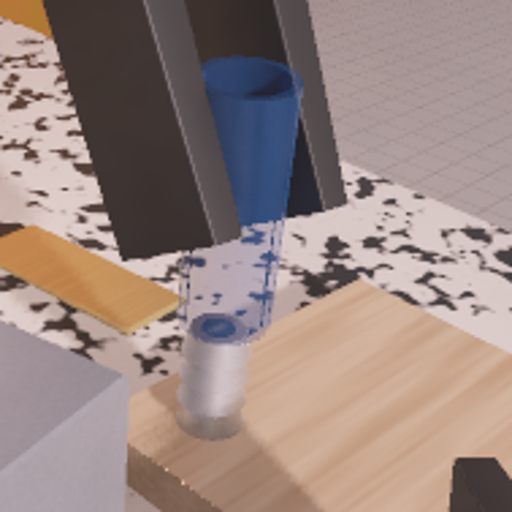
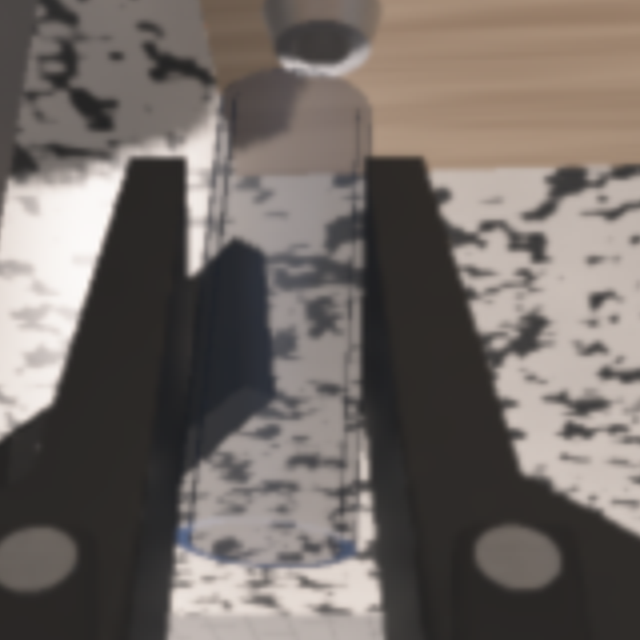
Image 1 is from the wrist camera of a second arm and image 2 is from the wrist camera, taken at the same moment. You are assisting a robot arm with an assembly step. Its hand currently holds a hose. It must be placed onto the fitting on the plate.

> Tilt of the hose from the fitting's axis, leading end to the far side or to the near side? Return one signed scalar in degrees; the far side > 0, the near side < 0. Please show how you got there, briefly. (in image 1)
Leading end at (223, 318)
30 mm back along its center line: (241, 151)
If it were straight, that would be at (241, 144)
The difference has a component of 6.0 px to the near side
At about 2.63 px/mm, that's 6.0 / 2.63 = 2.3 mm
Its tail end leans asin(2.3 / 30) = 4° that way, so its leading end points to the far side
So: 4

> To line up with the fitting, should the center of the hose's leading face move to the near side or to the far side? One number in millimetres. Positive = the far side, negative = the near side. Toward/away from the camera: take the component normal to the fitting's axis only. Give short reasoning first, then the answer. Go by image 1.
Image 1: leading end at (223, 318), fitting at (218, 327)
Image 2: leading end at (295, 107), fitting at (322, 49)
Let g be the gap along the axis, d the offset away from image 1's camera, and s the offset to the right in image 1
s ≈ 0.7 mm
In image 1 it looks 1.6 mm out along the axis: 0.85 g + 0.53 d = 1.6
In image 2 it looks 5.8 mm out along the axis: 0.8 g - 0.42 d + 0.43 s = 5.8
Solving: g = 4.6 mm, d = -4.3 mm
So: 4.3
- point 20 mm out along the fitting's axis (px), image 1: (228, 220)
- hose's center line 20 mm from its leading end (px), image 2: (282, 297)
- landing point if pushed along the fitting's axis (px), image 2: (296, 70)
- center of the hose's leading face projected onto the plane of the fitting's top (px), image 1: (221, 342)
